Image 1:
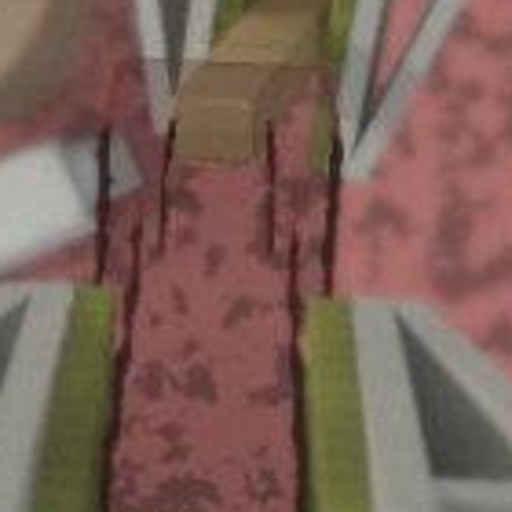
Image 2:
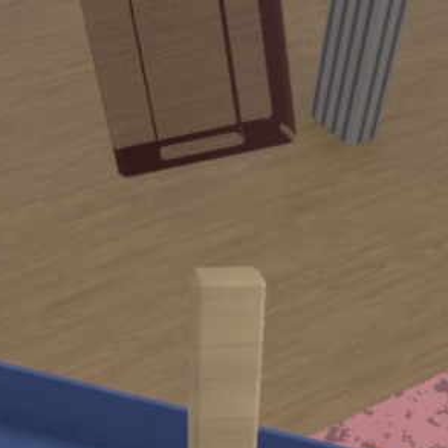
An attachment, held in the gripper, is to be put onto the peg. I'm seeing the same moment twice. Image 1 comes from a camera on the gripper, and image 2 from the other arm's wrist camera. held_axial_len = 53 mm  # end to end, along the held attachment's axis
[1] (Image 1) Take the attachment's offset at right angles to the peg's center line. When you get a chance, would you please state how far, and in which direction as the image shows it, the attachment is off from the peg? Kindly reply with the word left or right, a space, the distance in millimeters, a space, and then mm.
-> right 2.8 mm

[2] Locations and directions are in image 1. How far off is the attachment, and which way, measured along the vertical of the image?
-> 1.6 mm toward the top

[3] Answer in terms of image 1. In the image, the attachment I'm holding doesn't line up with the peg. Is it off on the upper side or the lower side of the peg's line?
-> upper

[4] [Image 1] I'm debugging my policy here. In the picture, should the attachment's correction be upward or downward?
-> Downward

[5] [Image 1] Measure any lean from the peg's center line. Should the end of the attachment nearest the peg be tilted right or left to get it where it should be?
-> right

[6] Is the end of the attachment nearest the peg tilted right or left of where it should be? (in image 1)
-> left
